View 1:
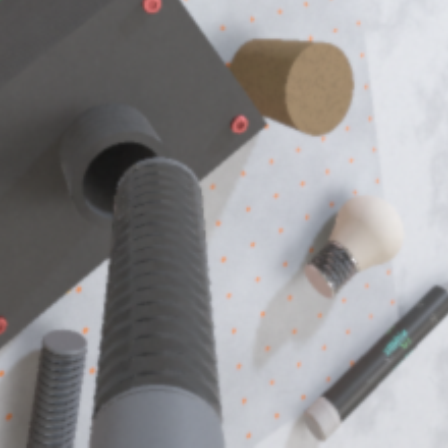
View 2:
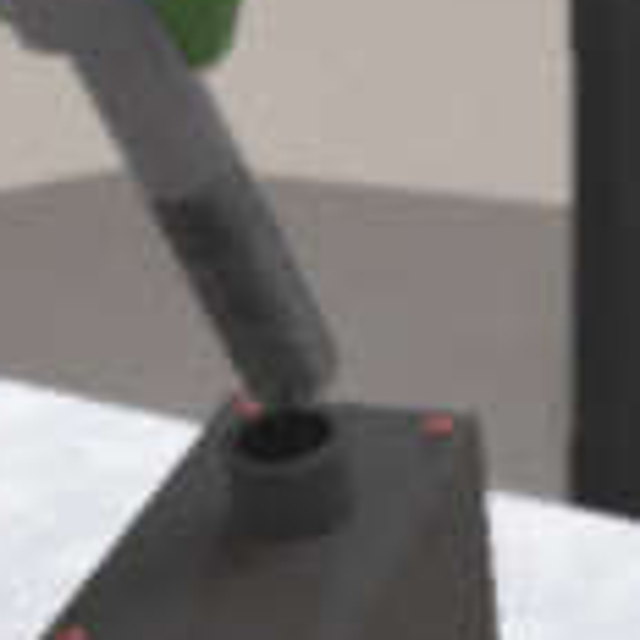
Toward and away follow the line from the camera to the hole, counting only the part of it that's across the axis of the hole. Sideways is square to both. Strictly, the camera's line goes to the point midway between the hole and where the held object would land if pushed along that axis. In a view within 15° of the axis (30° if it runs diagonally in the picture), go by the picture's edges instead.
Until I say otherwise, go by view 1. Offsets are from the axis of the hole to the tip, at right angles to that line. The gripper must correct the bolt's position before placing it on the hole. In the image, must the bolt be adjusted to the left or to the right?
To the left

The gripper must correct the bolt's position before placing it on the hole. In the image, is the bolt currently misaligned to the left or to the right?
To the right

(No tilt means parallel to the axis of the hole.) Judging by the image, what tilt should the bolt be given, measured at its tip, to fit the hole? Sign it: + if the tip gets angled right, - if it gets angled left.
-18.2°

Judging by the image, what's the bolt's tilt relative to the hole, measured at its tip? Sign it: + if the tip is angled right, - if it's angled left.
18.2°

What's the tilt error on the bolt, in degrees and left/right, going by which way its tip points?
18.2° right
